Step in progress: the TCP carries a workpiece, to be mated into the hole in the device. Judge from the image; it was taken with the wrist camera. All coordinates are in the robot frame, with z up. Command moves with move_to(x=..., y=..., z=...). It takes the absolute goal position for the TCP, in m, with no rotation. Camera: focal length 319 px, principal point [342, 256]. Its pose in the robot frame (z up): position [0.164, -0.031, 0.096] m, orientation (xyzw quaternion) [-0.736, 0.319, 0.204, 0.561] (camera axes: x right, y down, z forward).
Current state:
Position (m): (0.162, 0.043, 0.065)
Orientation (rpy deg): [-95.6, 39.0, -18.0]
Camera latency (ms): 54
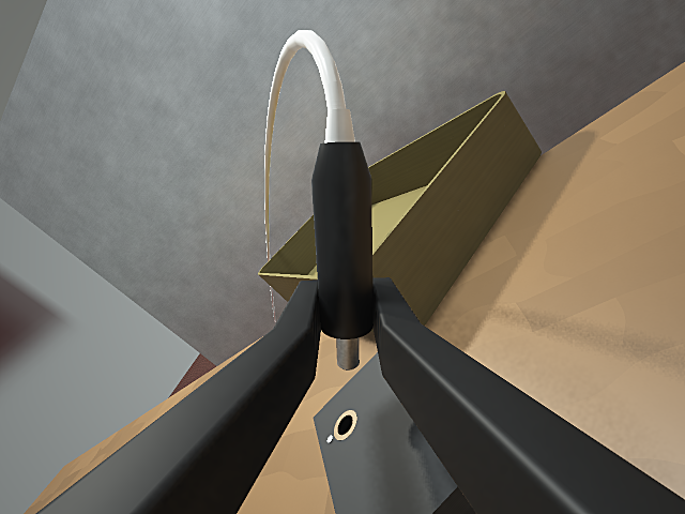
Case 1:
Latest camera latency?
54 ms
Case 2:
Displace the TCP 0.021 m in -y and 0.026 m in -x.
move_to(x=0.136, y=0.022, z=0.065)
